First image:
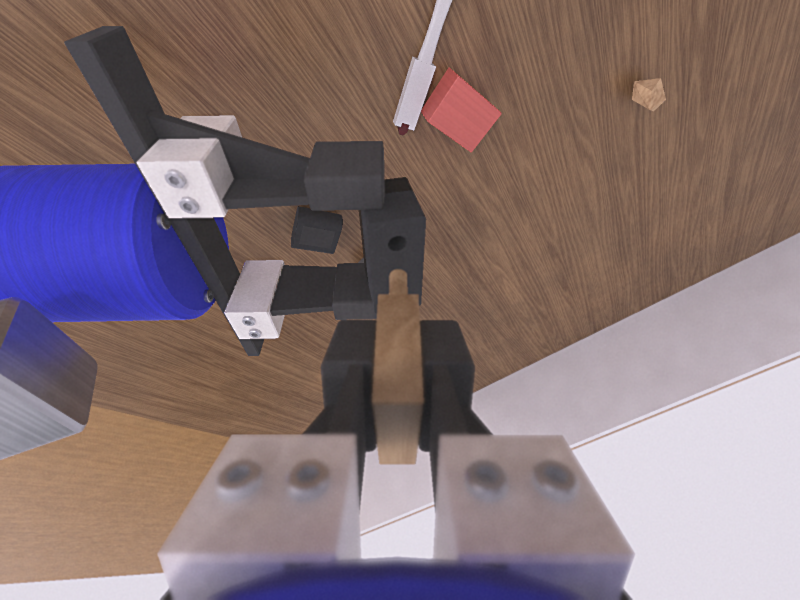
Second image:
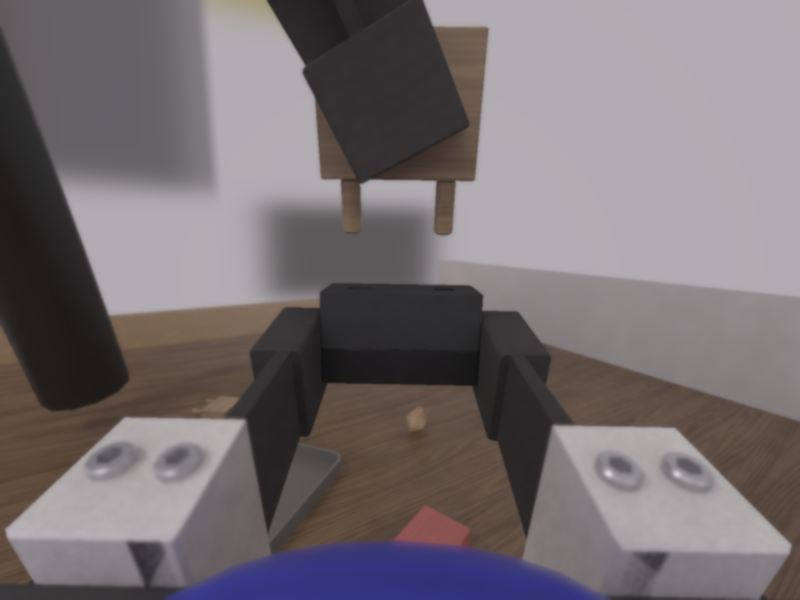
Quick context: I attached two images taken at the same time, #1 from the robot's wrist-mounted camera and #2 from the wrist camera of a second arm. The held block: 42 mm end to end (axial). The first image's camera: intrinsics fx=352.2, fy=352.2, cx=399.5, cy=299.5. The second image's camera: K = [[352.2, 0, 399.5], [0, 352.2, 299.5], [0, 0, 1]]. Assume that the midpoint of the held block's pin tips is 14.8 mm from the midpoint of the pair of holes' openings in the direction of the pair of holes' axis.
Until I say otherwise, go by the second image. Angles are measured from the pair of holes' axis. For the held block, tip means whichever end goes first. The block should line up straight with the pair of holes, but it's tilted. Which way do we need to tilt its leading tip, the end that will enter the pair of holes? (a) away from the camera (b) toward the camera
b

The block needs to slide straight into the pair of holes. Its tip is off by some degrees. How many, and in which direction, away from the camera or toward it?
12.7 degrees, away from the camera.

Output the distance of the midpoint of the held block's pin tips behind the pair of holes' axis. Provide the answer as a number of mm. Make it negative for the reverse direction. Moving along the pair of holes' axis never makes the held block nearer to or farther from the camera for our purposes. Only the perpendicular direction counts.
-3

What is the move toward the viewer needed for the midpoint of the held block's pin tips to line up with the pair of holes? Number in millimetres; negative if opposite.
-3

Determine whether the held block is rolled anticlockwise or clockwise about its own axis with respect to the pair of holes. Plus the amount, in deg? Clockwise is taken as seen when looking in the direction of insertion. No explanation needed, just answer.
clockwise, 0.7°
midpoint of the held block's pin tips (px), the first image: x=398, y=301
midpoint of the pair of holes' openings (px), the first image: x=397, y=270
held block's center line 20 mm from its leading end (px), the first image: x=398, y=357
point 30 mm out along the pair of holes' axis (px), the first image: x=420, y=341
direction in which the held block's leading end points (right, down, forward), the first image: [0.00, -0.74, 0.67]
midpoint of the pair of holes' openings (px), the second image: x=401, y=288
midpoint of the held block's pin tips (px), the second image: x=397, y=233
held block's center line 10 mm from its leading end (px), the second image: x=398, y=192
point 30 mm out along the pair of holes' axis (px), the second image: x=403, y=172
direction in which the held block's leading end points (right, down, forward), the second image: [-0.01, 0.92, 0.40]
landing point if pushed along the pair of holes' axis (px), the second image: x=396, y=290
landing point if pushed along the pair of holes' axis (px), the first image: x=388, y=269

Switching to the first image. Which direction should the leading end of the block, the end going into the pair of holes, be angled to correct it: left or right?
left

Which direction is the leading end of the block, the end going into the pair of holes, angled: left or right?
right
